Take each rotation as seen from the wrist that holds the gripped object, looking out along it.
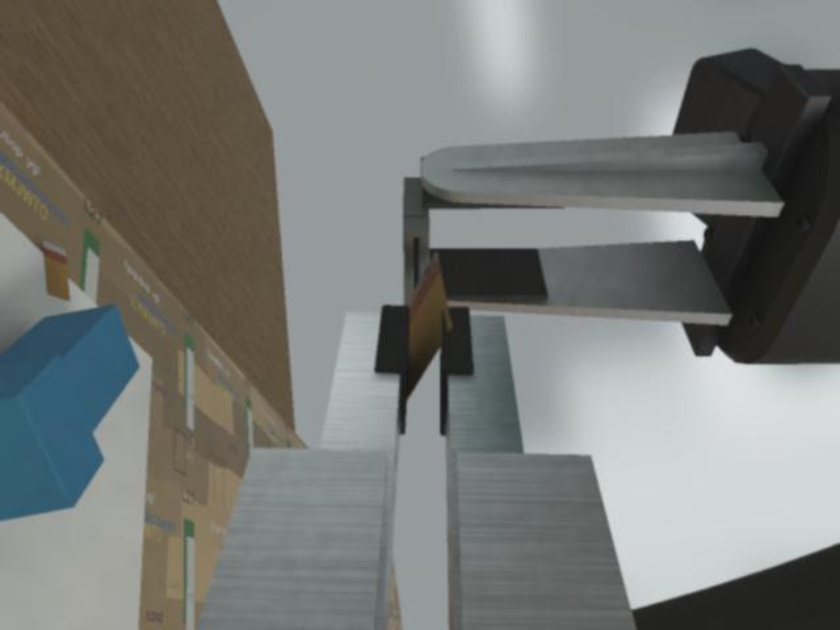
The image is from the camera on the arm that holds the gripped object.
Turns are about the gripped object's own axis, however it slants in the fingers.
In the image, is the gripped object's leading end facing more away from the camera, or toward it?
Away

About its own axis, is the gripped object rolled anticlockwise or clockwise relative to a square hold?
Clockwise

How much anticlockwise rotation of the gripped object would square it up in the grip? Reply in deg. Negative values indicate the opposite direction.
+25.5
